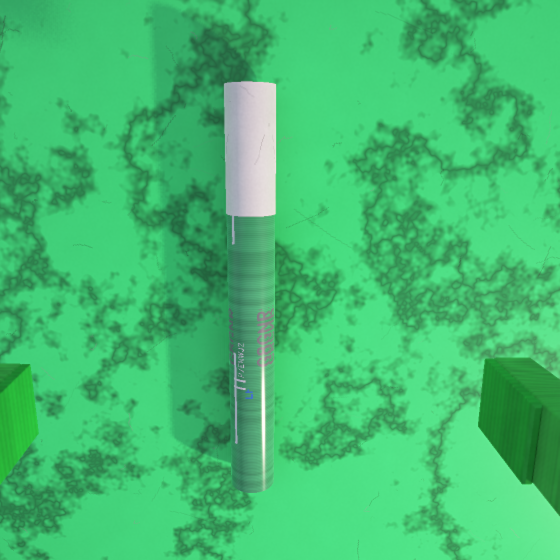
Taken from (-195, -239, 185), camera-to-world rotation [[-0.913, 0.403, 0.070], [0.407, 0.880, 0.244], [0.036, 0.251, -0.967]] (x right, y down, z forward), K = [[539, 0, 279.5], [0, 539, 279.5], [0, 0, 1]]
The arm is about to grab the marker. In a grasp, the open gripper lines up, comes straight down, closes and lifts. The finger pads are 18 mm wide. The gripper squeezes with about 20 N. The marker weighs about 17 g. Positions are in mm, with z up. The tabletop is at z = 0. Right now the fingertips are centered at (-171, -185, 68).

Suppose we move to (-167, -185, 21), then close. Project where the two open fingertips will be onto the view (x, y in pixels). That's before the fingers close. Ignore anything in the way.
(83, 335) and (411, 332)

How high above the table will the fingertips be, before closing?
21 mm

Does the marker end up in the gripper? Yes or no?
No
